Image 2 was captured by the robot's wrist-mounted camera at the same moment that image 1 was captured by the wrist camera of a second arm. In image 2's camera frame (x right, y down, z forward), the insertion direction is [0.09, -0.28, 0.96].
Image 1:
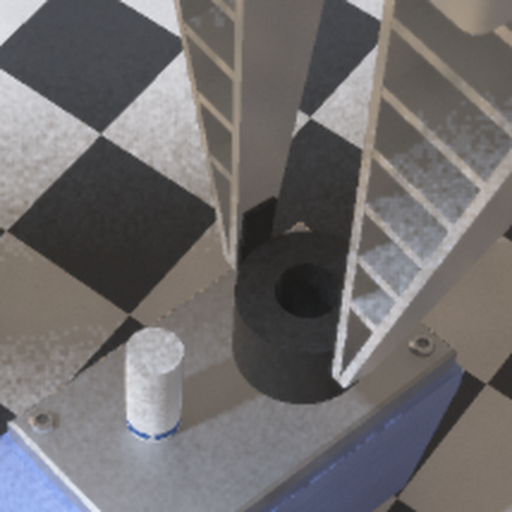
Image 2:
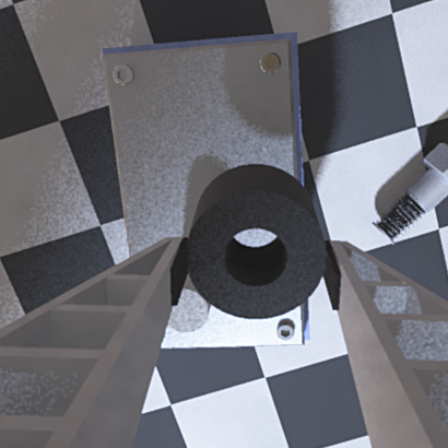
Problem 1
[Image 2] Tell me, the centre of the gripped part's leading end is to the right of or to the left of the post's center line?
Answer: Right

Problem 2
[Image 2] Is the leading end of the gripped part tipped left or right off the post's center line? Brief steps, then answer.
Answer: Leading end at [255, 221]
10 mm back along its center line: [255, 238]
If it were straight, that would be at [252, 235]
The difference has a component of 3.6 px right
At about 4.74 px/mm, that's 3.6 / 4.74 = 0.8 mm
Its rear end leans asin(0.8 / 10) = 5° that way, so its leading end points left
=> Left

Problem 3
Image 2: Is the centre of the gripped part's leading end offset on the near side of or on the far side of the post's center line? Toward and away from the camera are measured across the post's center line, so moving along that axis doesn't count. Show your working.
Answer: Image 2: leading end at [255, 221], post at [184, 311]
Image 1: leading end at [301, 345], post at [154, 350]
Let g be the gap along the axis, d the offset away from image 2's camera, and s the offset to the right in image 2
s ≈ 9.7 mm
In image 2 it looks -24.4 mm out along the axis: 0.46 g + 0.88 d - 0.07 s = -24.4
In image 1 it looks 1.2 mm out along the axis: 0.59 g - 0.28 d - 0.76 s = 1.2
Solving: g = 1.4 mm, d = -27.7 mm
=> Near side

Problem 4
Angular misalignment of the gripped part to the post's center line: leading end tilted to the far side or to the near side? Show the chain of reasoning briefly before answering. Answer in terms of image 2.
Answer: If it were straight, the gripped part would be seen about 17° from end-on
It's seen about 21° from end-on
Its rear end leans 21 - 17 = 4° to the far side, so its leading end points to the near side
=> Near side
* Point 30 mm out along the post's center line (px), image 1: [155, 256]
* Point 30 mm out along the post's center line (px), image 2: [158, 379]
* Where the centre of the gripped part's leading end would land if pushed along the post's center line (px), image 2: [255, 219]
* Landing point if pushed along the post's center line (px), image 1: [300, 349]
